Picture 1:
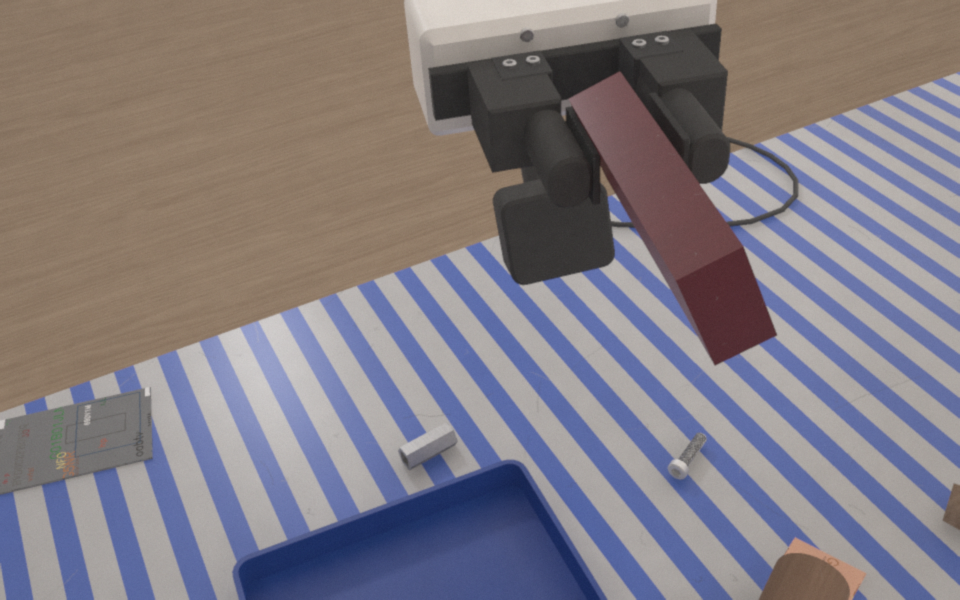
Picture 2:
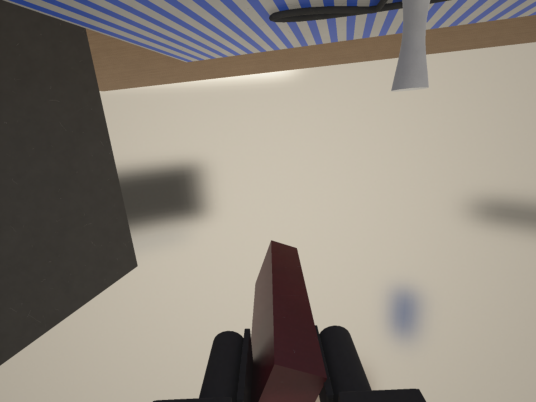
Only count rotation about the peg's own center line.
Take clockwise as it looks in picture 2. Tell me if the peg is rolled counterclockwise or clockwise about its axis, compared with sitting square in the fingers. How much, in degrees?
Clockwise, 22°
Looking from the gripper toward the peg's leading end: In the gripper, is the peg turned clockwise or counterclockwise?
Clockwise
